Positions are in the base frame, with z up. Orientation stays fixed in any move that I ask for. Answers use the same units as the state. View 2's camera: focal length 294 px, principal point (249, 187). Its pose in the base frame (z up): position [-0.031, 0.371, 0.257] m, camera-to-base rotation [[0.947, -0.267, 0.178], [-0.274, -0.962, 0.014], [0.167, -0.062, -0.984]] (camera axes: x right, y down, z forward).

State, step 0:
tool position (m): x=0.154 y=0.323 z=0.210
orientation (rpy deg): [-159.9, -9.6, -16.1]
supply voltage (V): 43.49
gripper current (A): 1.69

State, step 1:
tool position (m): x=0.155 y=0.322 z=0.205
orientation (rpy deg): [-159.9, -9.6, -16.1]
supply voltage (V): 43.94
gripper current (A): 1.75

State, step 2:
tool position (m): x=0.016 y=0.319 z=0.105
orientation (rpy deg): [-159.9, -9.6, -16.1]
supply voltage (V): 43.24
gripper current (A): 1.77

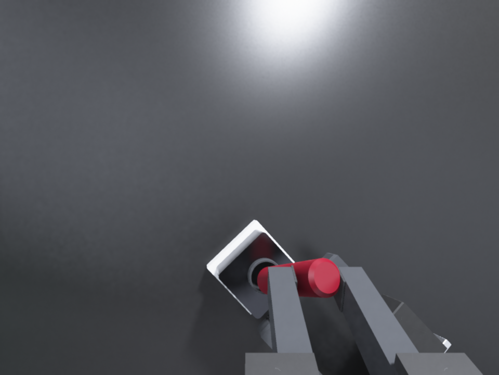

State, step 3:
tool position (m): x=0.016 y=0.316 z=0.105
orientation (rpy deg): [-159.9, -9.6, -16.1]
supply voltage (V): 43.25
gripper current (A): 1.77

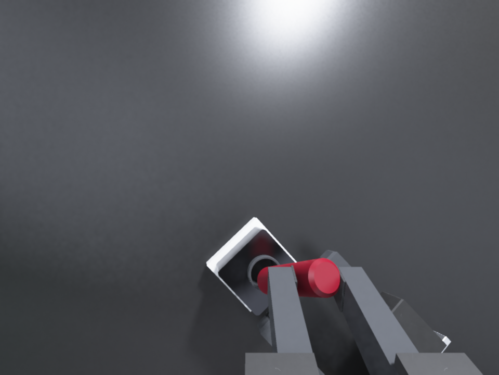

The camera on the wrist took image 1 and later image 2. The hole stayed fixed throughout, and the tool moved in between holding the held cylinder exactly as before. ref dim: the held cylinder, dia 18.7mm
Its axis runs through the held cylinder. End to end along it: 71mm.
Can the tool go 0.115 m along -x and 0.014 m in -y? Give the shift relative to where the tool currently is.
x=-0.115 y=-0.014 z=0.000
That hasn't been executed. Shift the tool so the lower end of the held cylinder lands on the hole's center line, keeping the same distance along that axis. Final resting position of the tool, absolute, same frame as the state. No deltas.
x=0.016 y=0.320 z=0.105
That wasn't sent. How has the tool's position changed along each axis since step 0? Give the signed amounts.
x=-0.138 y=-0.007 z=-0.105
